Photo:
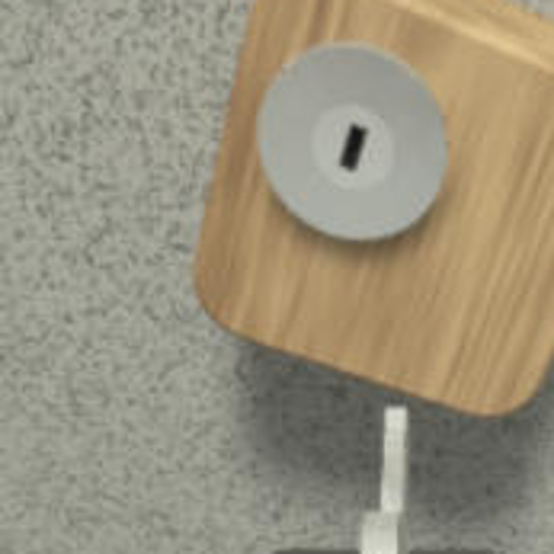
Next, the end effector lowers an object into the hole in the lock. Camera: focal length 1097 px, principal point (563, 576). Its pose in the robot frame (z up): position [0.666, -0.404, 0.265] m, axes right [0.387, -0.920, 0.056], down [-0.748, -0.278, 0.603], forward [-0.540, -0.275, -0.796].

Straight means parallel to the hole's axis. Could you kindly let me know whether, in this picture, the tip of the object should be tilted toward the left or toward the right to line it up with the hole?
The tip should be tilted toward the right.
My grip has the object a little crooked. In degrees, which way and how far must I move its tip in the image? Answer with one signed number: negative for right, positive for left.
-3°
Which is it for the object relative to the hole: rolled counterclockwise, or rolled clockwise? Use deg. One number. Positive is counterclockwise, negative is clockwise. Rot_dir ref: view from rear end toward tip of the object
23
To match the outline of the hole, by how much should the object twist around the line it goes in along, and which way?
Clockwise, 23°.
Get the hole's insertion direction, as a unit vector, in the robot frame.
[0.00, 0.00, -1.00]
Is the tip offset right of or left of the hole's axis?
Right
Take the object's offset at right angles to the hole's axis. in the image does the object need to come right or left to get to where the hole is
left
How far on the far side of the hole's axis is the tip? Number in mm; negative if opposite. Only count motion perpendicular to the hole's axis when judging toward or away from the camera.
20.6
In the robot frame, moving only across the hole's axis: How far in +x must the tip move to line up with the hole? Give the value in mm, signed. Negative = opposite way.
19.1
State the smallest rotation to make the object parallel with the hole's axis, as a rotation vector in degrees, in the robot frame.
[-3, -1, 0]
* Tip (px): (397, 414)
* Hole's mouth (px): (353, 147)
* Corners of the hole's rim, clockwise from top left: (350, 122), (368, 129), (355, 172), (338, 166)
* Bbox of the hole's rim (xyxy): [338, 122, 368, 172]
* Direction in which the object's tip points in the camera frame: [-0.10, -0.61, 0.79]
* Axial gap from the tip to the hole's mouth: 45.0 mm
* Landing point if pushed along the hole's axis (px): (414, 289)
